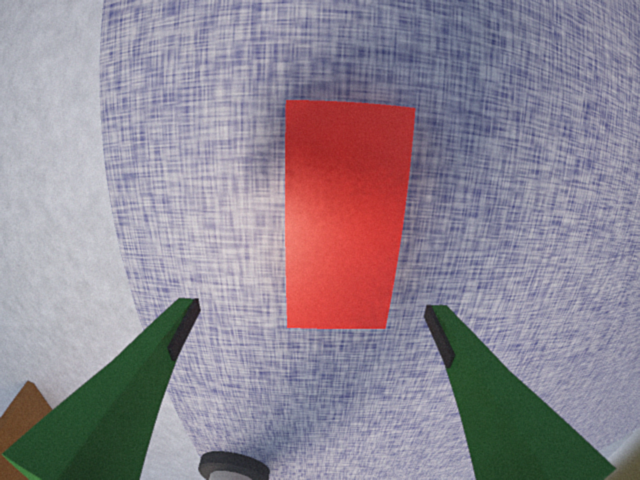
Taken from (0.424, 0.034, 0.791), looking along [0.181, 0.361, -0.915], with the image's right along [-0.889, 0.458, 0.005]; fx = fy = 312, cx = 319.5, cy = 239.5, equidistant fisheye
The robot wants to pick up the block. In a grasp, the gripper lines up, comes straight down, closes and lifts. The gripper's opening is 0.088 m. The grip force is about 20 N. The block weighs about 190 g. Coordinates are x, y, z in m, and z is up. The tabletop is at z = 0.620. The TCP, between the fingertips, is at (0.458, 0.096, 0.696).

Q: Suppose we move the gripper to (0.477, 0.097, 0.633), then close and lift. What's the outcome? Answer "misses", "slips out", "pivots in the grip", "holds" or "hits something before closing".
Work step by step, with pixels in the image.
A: Open fingertips: (211, 253) and (362, 258)
Their height above the table: 0.013 m
Way in: a finger hits the block at (369, 267).
Answer: hits something before closing

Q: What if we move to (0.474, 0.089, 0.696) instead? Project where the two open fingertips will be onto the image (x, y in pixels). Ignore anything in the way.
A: (162, 302) and (382, 313)

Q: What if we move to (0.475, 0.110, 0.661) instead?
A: (212, 296) and (381, 302)
